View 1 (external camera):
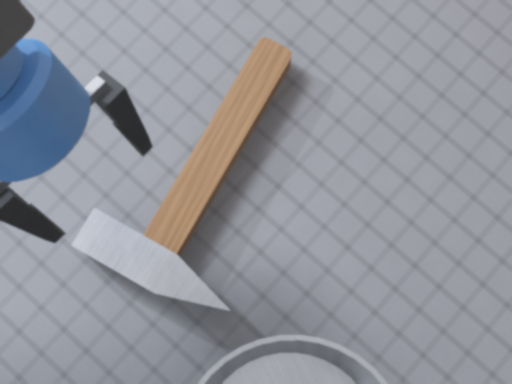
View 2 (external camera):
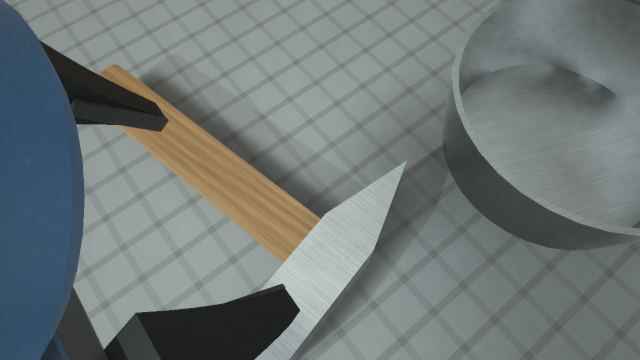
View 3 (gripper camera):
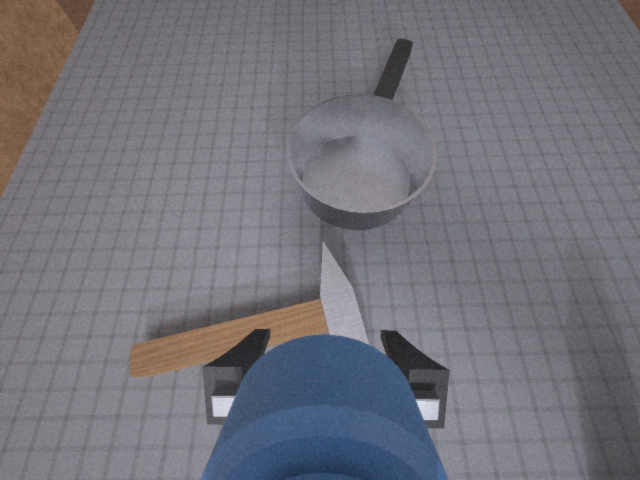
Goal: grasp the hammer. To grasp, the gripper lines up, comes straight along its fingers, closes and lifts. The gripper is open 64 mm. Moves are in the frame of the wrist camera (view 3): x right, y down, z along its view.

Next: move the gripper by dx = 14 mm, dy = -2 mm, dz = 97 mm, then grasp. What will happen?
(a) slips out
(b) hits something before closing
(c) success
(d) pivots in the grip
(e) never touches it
e

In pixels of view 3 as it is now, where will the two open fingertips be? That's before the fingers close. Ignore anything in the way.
(303, 296) and (374, 297)

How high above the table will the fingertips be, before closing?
36 mm

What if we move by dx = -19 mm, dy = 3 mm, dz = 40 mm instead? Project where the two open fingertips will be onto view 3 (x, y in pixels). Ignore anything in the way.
(253, 319) and (342, 320)

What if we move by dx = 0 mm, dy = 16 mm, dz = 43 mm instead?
(280, 336) and (368, 337)

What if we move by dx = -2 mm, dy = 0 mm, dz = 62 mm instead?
(280, 308) and (361, 308)

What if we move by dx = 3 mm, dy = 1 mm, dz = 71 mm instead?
(288, 307) and (366, 308)

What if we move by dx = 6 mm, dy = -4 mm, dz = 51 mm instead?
(289, 306) and (374, 307)

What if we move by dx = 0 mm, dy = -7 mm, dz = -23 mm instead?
(263, 332) and (389, 333)

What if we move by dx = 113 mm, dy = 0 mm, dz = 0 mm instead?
(463, 332) and (574, 333)

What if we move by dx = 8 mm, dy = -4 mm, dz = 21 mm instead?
(288, 316) and (386, 317)
